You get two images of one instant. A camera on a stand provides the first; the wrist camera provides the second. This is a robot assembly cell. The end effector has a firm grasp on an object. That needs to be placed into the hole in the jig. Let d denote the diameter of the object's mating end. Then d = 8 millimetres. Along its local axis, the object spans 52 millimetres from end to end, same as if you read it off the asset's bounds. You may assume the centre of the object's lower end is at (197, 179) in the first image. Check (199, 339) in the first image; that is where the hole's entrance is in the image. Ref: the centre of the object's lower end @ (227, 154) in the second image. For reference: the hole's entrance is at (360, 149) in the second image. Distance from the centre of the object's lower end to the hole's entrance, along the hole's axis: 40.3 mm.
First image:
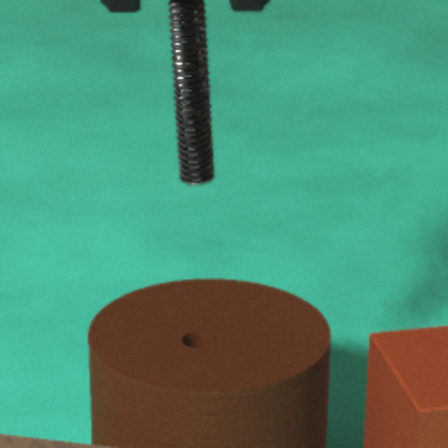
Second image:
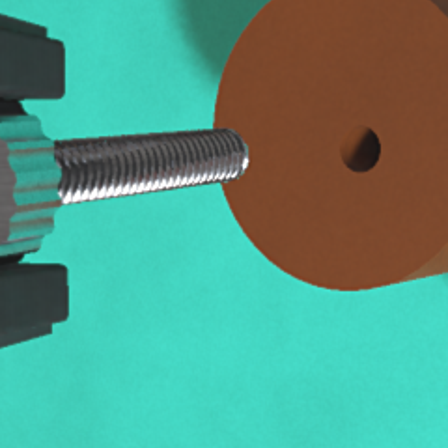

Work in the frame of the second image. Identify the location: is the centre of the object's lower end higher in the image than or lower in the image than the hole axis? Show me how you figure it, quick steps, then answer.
Tip at (227, 154), hole at (360, 149)
Gap along the axis ≈ 40.3 mm
Pushed straight in, it lands at (364, 152)
Its miss has a component of 3.8 px toward the bottom of the picture
Scale that way ≈ 5.72 px/mm
Offset = 3.8 / 5.72 = 0.7 mm
Answer: Lower
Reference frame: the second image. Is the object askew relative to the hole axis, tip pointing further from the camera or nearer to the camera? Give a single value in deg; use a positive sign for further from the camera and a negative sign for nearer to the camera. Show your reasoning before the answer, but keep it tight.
Tip at (227, 154)
30 mm back along its center line: (87, 169)
If it were straight, that would be at (82, 156)
The difference has a component of 4.3 px nearer to the camera
At about 6.01 px/mm, that's 4.3 / 6.01 = 0.7 mm
Its tail end leans asin(0.7 / 30) = 1° that way, so its tip points further from the camera
Answer: 1
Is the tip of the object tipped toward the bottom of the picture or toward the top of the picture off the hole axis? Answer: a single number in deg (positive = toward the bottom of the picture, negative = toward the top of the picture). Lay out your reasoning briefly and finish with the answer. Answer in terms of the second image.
Tip at (227, 154)
30 mm back along its center line: (87, 169)
If it were straight, that would be at (82, 156)
The difference has a component of 13.4 px toward the bottom of the picture
At about 8.1 px/mm, that's 13.4 / 8.1 = 1.7 mm
Its tail end leans asin(1.7 / 30) = 3° that way, so its tip points toward the top of the picture
Answer: -3
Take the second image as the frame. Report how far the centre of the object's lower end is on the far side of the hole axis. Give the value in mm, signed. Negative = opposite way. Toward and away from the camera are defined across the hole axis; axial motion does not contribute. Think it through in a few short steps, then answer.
The second image: tip at (227, 154), hole at (360, 149)
The first image: tip at (197, 179), hole at (199, 339)
Let g be the gap along the axis, d the offset away from the second image's camera, and s the offset downward in the second image
s ≈ 0.7 mm
In the second image it looks 19.4 mm out along the axis: 0.5 g + 0.86 d = 19.4
In the first image it looks 35.1 mm out along the axis: 0.88 g + 0.47 d - 0.06 s = 35.1
Solving: g = 40.4 mm, d = -1.0 mm
Answer: -1.0
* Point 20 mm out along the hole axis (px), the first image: (199, 261)
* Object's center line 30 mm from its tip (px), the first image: (189, 48)
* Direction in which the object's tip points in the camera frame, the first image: [0.04, 0.90, 0.44]
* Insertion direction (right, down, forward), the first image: [-0.01, 0.91, 0.41]
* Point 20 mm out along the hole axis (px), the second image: (298, 149)
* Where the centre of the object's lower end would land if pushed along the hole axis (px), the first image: (197, 341)
